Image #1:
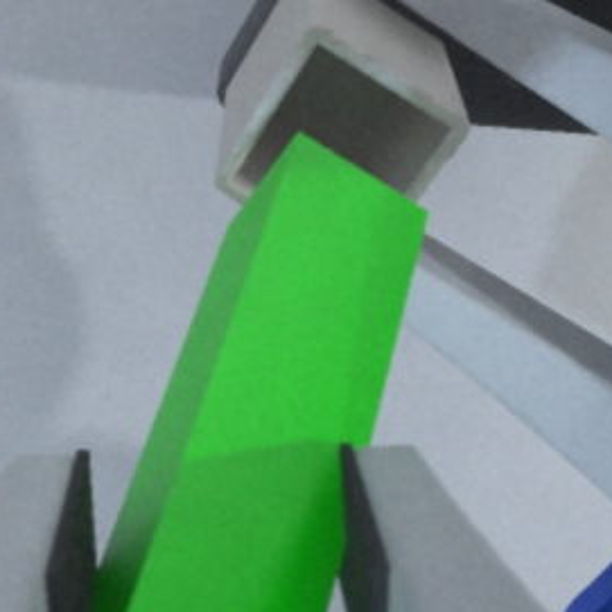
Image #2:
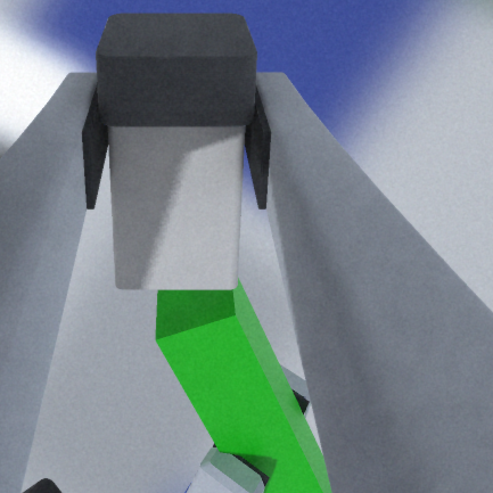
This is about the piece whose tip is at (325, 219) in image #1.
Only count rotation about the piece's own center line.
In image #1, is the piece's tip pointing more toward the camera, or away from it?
Away
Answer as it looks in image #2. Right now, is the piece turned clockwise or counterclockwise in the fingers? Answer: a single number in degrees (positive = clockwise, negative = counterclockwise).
-28
